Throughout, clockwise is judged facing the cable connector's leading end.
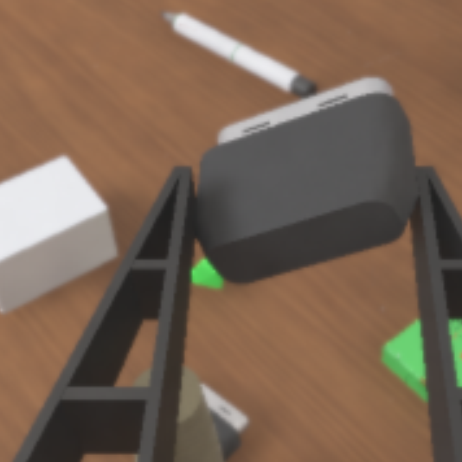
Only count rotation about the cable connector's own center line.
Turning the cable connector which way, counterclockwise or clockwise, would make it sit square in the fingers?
Counterclockwise
